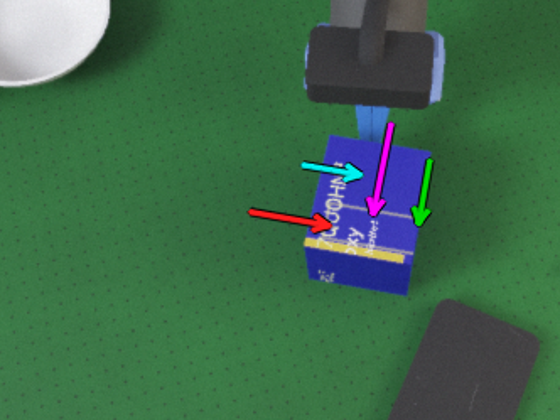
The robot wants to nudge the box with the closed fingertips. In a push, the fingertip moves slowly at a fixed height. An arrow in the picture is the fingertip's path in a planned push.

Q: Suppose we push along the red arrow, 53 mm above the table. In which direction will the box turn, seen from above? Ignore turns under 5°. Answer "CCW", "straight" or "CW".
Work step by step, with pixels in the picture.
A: The push goes from [251, 212] to [328, 225].
In the picture, it goes mostly right.
The center of mass is at [368, 216]. Projected to the push's height, it's at [369, 203].
The push's line passes below the center of mass.
Pushing right, below the center of mass, turns it counterclockwise.
Answer: CCW
